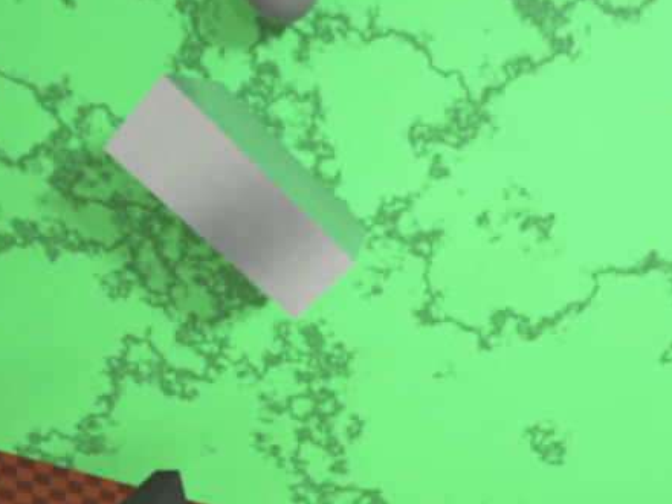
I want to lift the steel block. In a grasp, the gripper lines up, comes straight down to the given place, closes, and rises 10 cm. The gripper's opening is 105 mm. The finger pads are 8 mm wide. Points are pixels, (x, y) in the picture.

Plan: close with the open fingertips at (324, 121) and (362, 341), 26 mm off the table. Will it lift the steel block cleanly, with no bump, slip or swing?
No
